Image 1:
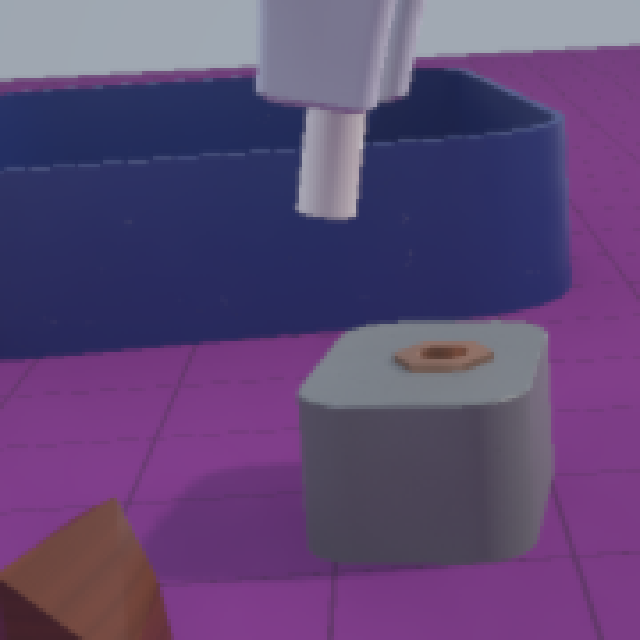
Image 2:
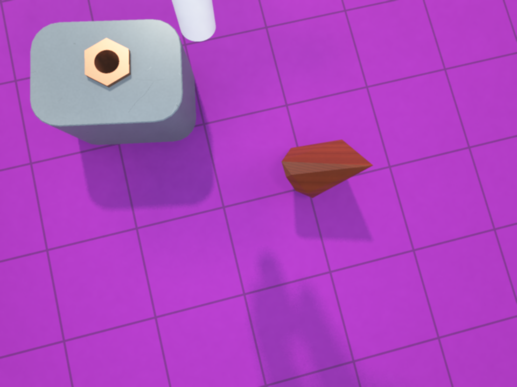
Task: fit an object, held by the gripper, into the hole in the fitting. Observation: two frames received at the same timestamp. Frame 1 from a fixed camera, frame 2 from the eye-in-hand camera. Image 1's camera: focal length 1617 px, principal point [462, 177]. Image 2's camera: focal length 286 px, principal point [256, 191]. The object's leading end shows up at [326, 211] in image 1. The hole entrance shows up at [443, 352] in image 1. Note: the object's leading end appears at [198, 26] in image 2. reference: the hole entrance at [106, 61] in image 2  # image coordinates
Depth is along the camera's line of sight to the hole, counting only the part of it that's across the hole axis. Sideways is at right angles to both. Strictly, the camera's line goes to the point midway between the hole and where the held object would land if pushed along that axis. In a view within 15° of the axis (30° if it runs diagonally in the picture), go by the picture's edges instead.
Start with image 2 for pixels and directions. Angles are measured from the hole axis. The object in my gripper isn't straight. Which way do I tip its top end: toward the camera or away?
Toward the camera.
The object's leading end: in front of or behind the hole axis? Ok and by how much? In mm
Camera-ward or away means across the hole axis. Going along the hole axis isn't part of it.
in front, 24.4 mm
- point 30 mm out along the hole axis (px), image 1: [433, 162]
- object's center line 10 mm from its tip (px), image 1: [333, 138]
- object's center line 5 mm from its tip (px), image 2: [193, 6]
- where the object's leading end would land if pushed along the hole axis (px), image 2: [213, 86]
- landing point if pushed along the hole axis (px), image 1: [339, 418]
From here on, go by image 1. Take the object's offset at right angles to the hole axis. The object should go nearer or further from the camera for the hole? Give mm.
Further, 31.1 mm.
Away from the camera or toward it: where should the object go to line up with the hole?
Away from it
